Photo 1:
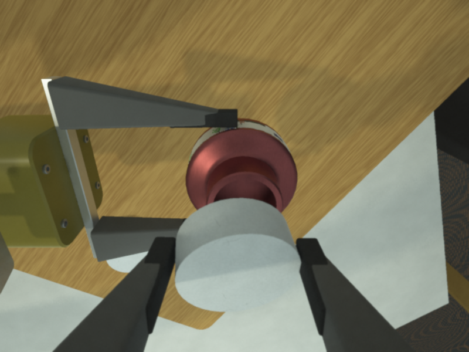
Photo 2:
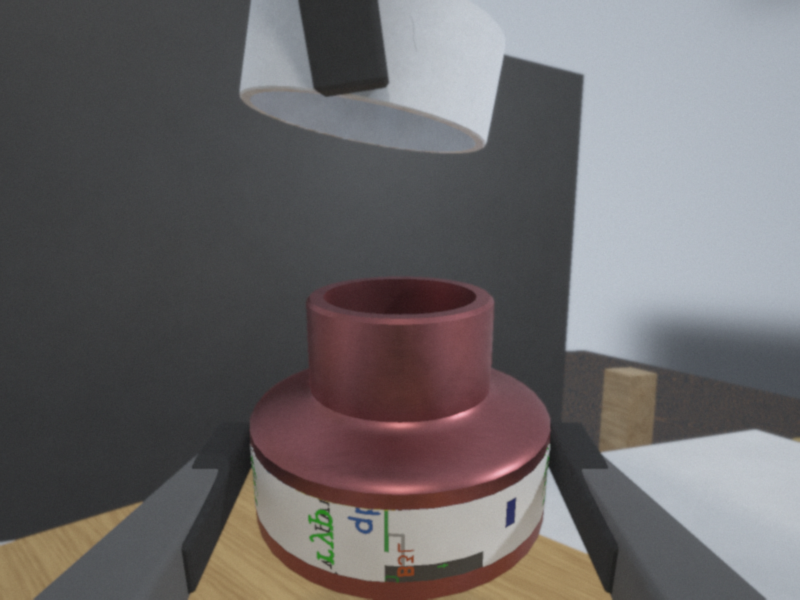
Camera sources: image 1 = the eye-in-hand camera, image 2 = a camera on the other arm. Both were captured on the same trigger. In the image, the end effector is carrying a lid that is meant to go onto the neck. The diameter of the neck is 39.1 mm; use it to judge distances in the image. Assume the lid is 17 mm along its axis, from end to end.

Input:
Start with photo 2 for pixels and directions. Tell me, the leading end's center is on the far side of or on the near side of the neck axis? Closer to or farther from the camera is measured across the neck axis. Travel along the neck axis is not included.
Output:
Near side
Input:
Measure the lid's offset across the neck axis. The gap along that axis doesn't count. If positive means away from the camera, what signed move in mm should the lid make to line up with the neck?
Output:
+6.6 mm
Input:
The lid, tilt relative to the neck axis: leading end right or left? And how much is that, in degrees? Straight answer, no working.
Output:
Left, 10 deg
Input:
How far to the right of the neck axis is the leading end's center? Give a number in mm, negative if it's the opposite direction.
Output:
-6.6
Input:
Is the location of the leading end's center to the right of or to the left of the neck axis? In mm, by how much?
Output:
Left, 6.6 mm
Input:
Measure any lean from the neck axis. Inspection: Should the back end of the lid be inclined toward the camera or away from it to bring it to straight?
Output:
The back end should be inclined 5° toward the camera.
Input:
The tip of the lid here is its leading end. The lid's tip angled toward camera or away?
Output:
toward
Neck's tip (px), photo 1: (244, 207)
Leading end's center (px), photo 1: (233, 240)
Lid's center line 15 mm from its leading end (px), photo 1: (238, 272)
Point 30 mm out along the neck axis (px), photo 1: (249, 247)
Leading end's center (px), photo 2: (365, 126)
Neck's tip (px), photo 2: (400, 294)
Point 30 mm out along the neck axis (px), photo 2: (400, 145)
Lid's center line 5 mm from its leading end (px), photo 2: (369, 97)
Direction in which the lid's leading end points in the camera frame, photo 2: [-0.18, 0.97, 0.15]
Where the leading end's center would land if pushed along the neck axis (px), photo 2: (367, 302)
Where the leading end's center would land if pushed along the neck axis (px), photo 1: (230, 196)
